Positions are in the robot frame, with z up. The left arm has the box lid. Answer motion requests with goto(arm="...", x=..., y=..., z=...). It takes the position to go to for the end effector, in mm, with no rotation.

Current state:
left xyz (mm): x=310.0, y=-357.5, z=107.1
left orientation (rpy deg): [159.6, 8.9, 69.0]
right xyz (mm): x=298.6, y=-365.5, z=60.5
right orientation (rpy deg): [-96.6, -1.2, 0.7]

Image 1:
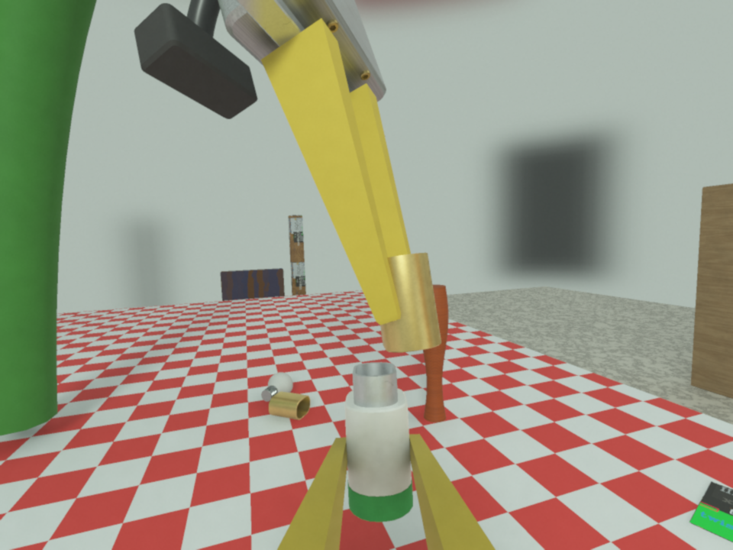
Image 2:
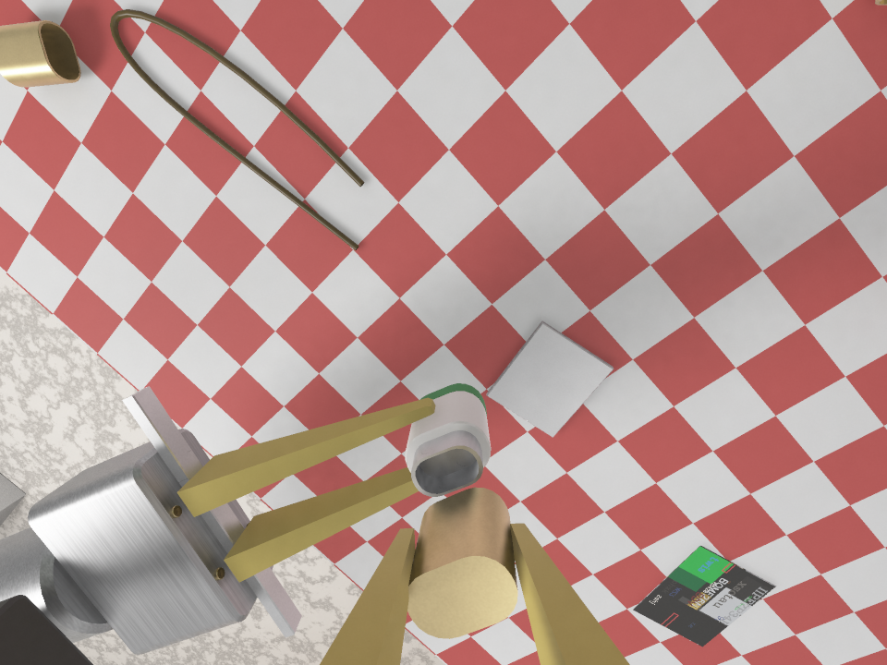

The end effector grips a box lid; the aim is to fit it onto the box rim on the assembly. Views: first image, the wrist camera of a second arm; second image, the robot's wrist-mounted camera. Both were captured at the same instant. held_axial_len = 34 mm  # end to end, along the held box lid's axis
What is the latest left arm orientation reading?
[159.6, 8.9, 69.0]

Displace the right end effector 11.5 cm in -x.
goto(arm="right", x=183.6, y=-365.5, z=60.5)
